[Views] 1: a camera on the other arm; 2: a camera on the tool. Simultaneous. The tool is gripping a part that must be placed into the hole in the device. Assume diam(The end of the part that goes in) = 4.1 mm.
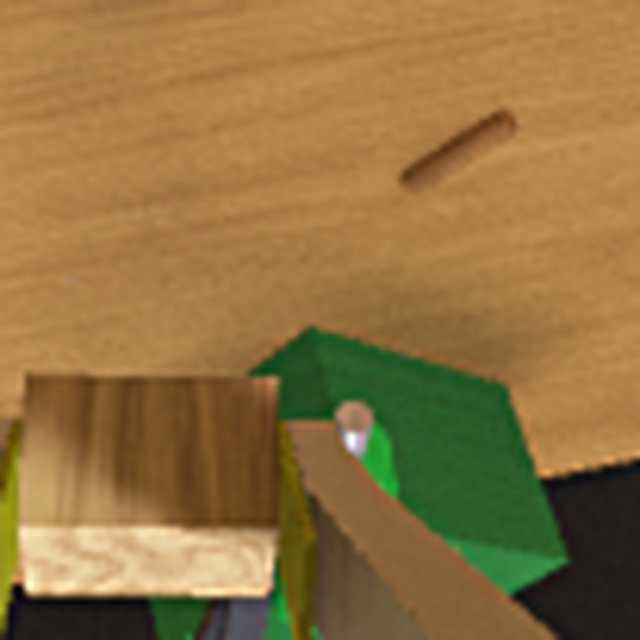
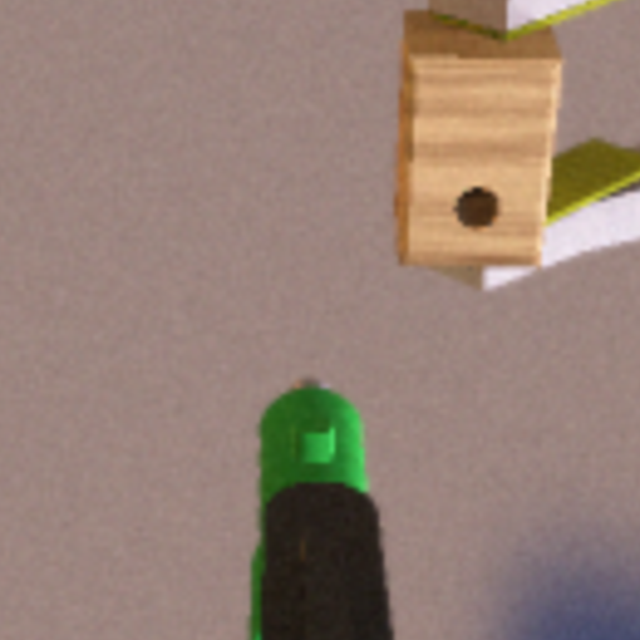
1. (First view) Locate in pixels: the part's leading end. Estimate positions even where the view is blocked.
(354, 417)
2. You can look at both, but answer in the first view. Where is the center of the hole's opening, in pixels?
(192, 527)
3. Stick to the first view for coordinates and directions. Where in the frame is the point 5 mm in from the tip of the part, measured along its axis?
(348, 440)
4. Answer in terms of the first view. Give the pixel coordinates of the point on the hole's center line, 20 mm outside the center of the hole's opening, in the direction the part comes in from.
(187, 604)
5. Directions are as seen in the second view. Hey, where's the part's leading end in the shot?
(309, 392)
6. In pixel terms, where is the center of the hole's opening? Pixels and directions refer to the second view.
(476, 209)
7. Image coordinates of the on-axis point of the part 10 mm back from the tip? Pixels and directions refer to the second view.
(310, 442)
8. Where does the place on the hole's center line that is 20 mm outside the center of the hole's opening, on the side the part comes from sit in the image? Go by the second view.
(491, 299)
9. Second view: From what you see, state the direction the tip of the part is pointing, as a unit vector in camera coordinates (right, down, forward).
[0.00, -0.54, 0.84]
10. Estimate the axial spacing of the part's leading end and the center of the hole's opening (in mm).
8.8
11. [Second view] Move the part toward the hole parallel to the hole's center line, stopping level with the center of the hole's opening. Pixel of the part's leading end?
(310, 351)
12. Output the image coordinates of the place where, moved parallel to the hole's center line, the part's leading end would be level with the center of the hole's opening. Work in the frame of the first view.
(363, 376)
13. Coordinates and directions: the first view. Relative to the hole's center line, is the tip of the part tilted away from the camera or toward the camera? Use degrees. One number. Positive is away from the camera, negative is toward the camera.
2
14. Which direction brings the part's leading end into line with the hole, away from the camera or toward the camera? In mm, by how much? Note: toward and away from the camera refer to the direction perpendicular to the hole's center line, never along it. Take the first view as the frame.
19.8 mm toward
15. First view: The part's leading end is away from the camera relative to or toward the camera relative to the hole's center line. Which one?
away
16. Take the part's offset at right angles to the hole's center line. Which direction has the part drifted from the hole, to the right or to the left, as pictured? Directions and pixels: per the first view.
It has drifted to the right.
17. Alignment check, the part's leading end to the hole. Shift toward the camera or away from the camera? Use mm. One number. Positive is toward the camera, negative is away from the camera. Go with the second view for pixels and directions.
16.1
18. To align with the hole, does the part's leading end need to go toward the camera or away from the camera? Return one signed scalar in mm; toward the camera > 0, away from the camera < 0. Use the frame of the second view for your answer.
16.1
